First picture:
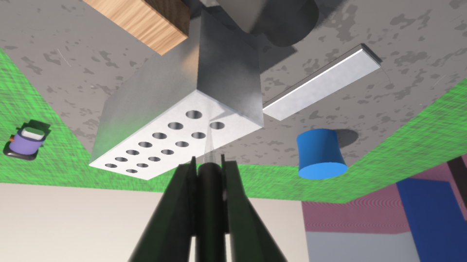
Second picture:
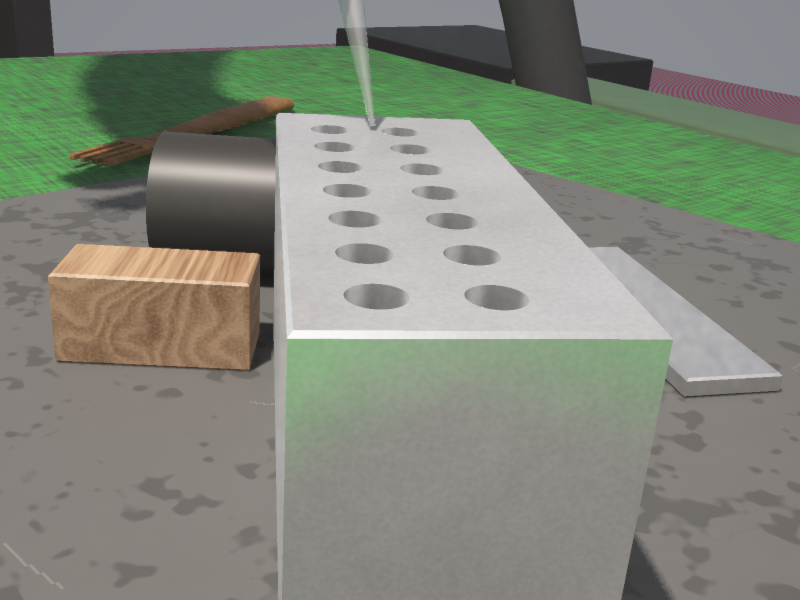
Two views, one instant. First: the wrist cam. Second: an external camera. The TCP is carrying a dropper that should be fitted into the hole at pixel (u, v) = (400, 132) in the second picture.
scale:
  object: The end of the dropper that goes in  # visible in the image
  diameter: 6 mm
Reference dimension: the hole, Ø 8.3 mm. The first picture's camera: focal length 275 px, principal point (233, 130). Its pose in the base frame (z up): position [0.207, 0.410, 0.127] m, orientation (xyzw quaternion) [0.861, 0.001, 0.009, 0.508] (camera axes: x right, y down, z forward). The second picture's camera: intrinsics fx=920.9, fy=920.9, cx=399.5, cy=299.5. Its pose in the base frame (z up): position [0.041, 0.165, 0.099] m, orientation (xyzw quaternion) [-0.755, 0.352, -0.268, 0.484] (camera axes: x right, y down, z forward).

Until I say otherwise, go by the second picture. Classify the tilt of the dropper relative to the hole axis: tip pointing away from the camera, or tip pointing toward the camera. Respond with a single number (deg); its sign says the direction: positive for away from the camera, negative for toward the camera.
-15

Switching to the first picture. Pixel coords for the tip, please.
(209, 122)

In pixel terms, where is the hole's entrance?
(217, 125)

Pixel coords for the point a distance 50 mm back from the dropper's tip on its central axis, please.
(210, 208)

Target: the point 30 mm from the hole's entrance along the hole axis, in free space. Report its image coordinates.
(216, 180)

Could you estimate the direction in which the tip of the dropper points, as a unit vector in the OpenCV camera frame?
[-0.07, -0.66, 0.75]

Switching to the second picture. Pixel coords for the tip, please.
(372, 126)

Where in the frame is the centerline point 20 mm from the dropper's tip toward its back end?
(356, 32)

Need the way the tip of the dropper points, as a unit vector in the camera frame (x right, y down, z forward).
[0.17, 0.98, 0.14]

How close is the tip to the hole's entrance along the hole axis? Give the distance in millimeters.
1 mm

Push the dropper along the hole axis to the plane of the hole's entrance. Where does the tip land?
(372, 130)

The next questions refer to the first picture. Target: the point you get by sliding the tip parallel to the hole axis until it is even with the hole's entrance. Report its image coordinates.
(209, 121)
